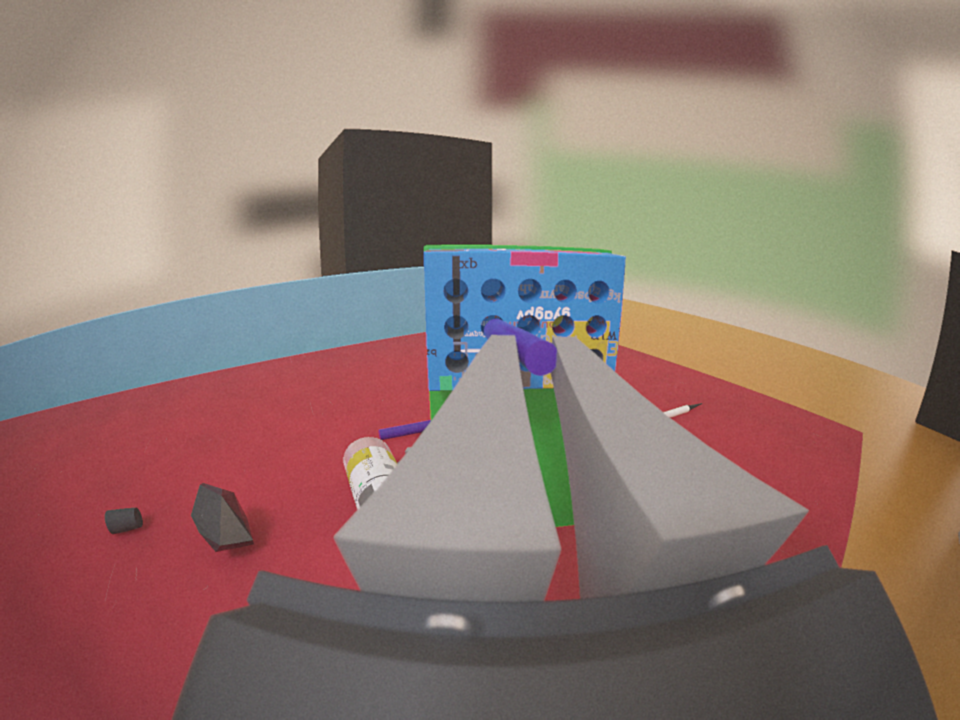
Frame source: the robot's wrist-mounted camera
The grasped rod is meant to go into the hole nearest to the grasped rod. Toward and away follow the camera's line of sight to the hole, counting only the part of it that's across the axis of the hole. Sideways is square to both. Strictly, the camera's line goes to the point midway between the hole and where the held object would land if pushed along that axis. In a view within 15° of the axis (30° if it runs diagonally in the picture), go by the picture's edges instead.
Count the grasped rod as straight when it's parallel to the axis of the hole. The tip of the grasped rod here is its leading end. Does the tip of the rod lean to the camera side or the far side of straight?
It leans to the far side, by 3°.

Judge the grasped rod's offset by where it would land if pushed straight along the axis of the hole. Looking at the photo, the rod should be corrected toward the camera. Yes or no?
Yes

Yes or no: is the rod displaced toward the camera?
No

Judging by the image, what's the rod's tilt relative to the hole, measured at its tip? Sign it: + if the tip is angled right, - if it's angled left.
-10°

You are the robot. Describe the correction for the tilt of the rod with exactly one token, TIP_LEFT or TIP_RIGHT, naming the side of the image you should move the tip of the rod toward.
TIP_RIGHT
